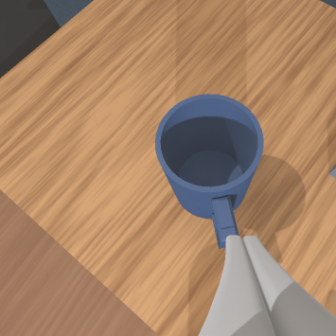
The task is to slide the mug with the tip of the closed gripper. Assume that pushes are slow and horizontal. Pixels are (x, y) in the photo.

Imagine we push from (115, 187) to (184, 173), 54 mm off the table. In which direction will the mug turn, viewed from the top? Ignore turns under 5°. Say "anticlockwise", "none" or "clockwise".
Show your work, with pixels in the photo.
In the photo, it goes mostly right.
The center of mass is at (211, 175). Projected to the push's height, it's at (211, 168).
The push's line passes through the center of mass.
Pushing right, through the center of mass, slides it with almost no turn.
Answer: none
